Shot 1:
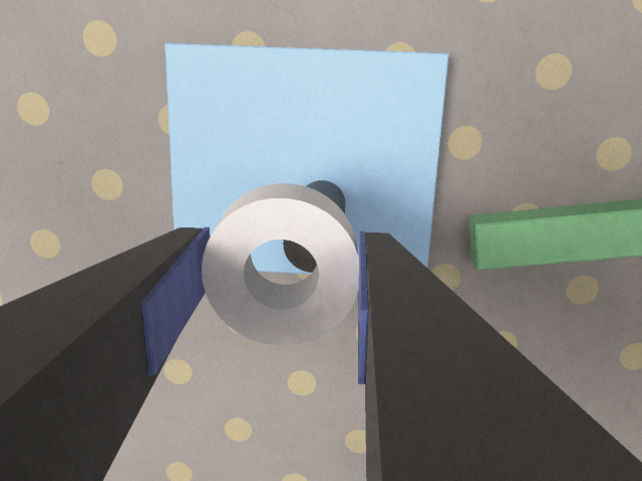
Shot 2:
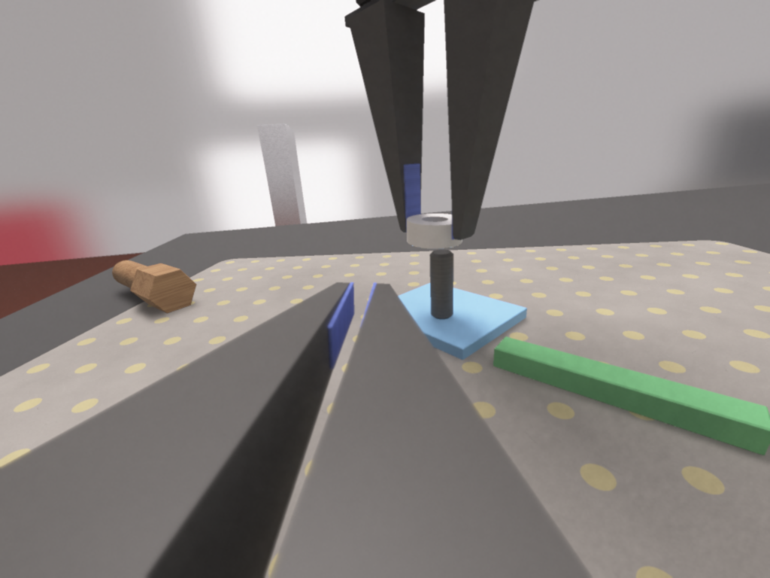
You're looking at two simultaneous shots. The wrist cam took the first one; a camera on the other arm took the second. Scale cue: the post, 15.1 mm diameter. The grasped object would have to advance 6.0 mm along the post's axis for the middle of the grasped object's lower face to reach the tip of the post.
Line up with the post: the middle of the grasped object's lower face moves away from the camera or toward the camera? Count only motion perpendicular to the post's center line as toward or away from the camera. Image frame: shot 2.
Toward
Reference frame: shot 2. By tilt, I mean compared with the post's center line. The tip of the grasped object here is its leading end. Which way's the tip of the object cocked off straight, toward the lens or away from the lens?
Away
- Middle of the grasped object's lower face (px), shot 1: (284, 253)
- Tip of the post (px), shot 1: (312, 247)
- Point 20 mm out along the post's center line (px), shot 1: (305, 277)
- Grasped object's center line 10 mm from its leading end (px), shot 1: (282, 268)
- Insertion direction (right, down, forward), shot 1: [0.06, -0.32, 0.95]
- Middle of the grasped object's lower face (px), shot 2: (434, 241)
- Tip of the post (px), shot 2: (441, 251)
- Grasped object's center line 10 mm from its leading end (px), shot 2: (434, 225)
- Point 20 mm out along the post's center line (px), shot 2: (441, 219)
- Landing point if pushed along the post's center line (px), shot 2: (434, 250)
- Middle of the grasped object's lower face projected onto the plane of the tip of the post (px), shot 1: (287, 245)
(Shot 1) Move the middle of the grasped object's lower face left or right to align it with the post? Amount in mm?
Right, 6 mm
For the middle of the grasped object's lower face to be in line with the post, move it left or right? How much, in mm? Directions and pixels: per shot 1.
Right, 6 mm
